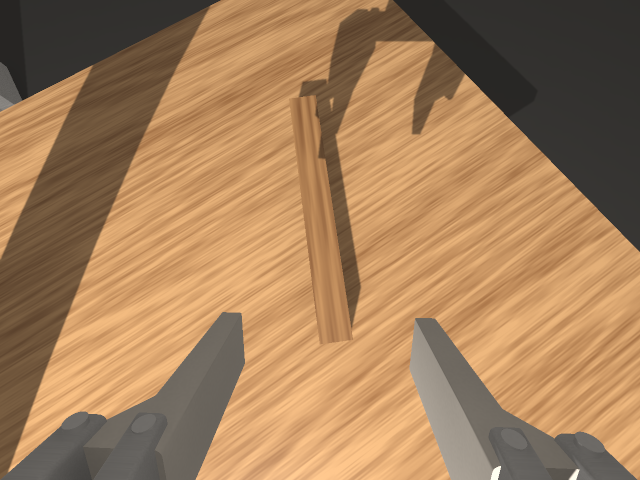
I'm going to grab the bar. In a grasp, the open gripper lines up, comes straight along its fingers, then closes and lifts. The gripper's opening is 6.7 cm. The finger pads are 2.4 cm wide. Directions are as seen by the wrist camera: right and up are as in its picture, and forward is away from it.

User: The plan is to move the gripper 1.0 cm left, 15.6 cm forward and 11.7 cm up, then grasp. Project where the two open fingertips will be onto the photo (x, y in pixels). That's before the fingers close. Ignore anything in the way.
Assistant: (277, 158) and (348, 159)

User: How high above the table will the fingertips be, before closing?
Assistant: 1.1 cm

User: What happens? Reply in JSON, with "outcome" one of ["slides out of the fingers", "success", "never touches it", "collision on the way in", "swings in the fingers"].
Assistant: {"outcome": "success"}
